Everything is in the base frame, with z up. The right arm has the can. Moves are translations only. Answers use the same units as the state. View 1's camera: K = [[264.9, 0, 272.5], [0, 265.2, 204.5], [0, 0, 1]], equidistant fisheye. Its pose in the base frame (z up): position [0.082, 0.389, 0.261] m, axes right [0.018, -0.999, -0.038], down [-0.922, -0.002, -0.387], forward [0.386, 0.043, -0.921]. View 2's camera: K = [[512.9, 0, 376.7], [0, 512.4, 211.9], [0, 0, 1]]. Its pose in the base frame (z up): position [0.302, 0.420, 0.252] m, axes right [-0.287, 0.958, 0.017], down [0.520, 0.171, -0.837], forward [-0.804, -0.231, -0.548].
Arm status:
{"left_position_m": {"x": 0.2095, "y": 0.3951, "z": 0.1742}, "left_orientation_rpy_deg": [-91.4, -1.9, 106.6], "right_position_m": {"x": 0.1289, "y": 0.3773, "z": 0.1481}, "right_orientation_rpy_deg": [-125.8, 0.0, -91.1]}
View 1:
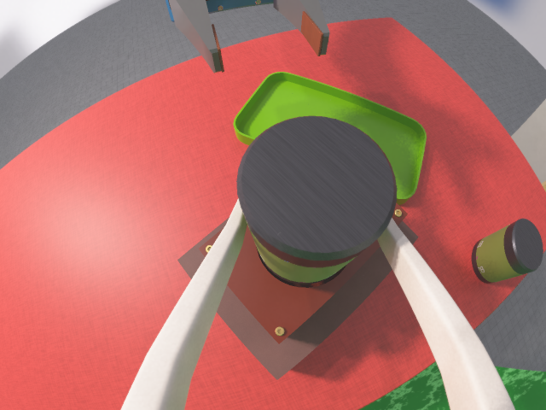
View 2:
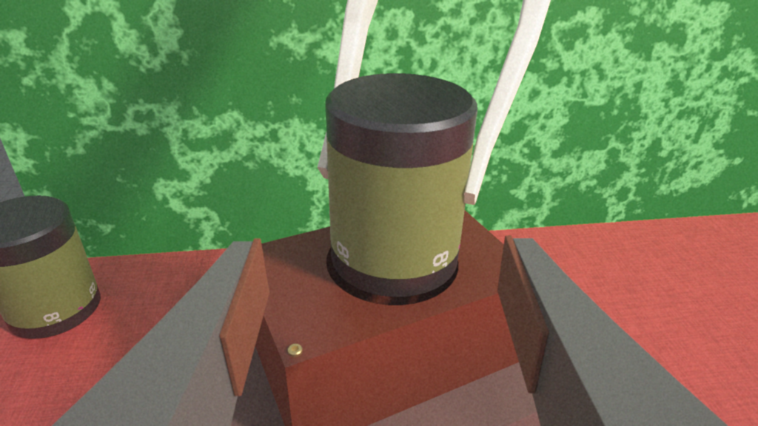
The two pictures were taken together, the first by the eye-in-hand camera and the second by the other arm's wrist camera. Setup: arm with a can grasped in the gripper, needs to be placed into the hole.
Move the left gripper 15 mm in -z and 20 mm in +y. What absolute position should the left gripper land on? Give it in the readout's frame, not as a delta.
{"x": 0.2095, "y": 0.4151, "z": 0.1592}
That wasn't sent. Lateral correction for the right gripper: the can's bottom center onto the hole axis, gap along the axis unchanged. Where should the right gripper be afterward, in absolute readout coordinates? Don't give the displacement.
{"x": 0.1290, "y": 0.3765, "z": 0.1481}
